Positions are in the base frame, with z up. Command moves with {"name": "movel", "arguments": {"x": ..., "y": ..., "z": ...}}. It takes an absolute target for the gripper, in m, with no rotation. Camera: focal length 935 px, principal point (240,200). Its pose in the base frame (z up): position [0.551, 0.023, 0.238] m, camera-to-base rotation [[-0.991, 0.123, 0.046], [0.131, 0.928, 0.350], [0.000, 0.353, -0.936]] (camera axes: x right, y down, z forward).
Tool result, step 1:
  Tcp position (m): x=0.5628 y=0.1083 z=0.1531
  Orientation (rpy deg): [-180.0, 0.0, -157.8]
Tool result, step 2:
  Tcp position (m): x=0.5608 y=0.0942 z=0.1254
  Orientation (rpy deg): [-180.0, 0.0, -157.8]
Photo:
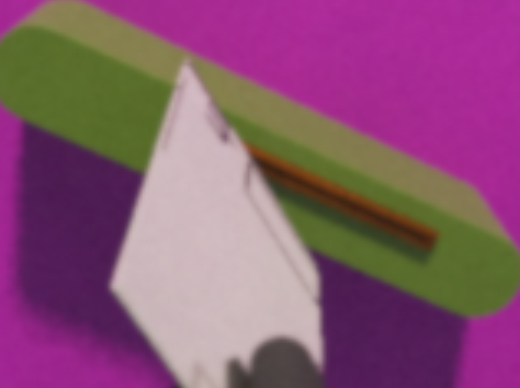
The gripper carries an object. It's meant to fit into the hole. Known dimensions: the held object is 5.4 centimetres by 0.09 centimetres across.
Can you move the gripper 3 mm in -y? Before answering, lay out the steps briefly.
Now at x=0.5608 y=0.0942 z=0.1254
Move by x=0.0000 y=-0.0030 z=0.0000
x: 0.5608 + 0.0000 = 0.5608
y: 0.0942 - 0.0030 = 0.0912
z: 0.1254 + 0.0000 = 0.1254
Final answer: {"name": "movel", "arguments": {"x": 0.5608, "y": 0.0912, "z": 0.1254}}
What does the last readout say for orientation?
[-180.0, 0.0, -157.8]
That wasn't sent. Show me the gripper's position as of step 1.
x=0.5628 y=0.1083 z=0.1531
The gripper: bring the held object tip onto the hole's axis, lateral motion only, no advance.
{"name": "movel", "arguments": {"x": 0.5462, "y": 0.1062, "z": 0.1254}}
